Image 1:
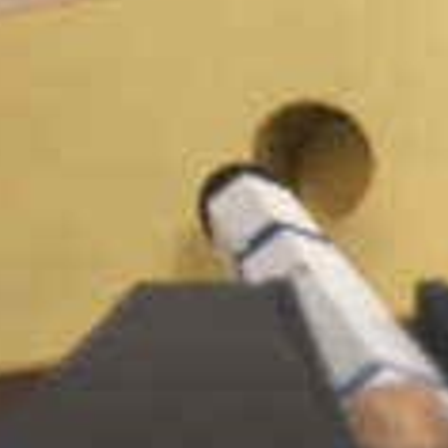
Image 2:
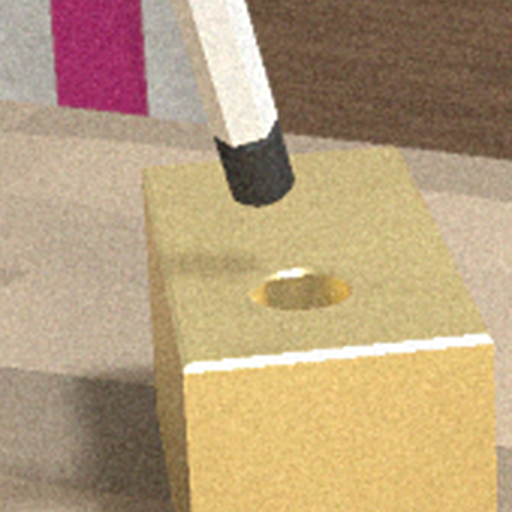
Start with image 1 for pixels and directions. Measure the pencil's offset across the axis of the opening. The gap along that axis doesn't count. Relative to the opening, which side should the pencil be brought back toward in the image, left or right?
Right

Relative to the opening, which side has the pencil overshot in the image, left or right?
Left

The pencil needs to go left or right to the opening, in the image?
Right

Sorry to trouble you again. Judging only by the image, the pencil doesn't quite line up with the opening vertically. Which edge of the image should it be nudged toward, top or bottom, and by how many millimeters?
Top, 4.5 mm

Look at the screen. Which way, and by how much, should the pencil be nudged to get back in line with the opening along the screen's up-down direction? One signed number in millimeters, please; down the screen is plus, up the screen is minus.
-4.5 mm

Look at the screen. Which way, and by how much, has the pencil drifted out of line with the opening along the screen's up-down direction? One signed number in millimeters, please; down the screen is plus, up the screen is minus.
+4.5 mm

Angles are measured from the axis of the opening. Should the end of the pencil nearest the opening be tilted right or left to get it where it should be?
right

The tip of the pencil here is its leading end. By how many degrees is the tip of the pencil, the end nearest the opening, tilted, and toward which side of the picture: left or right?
18° to the left

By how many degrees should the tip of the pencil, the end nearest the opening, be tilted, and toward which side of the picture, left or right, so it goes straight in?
18° to the right

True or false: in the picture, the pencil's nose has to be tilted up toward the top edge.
False

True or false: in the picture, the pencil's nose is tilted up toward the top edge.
True
